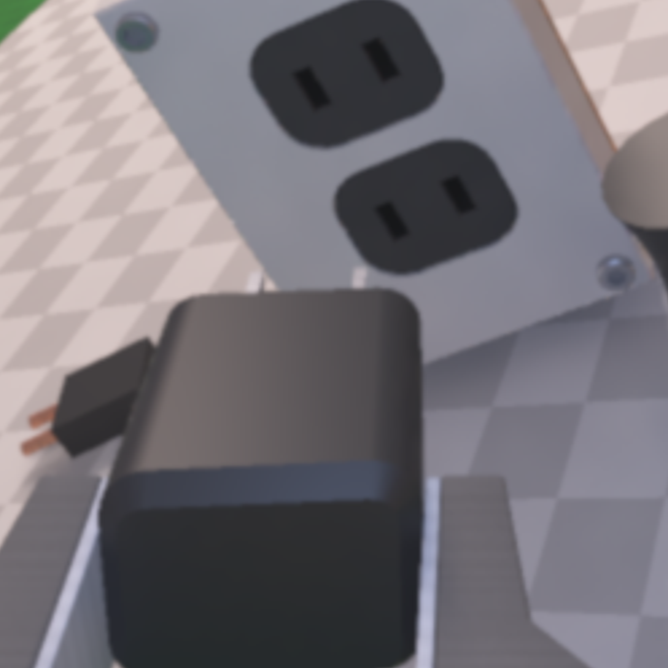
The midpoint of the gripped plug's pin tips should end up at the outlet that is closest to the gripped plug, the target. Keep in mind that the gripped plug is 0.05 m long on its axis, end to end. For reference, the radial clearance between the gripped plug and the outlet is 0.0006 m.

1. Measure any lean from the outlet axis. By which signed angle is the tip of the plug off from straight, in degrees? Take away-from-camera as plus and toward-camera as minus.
+11°

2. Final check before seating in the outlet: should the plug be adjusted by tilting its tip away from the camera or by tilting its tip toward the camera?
It should be adjusted by tilting its tip 11° toward the camera.

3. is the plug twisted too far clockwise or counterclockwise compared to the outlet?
clockwise

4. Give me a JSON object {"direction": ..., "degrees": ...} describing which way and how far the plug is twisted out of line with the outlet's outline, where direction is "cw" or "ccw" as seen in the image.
{"direction": "cw", "degrees": 25}

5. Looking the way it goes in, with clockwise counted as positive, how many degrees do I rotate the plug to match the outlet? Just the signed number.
-25

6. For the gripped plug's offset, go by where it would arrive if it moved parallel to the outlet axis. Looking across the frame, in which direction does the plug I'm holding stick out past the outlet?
To the right.
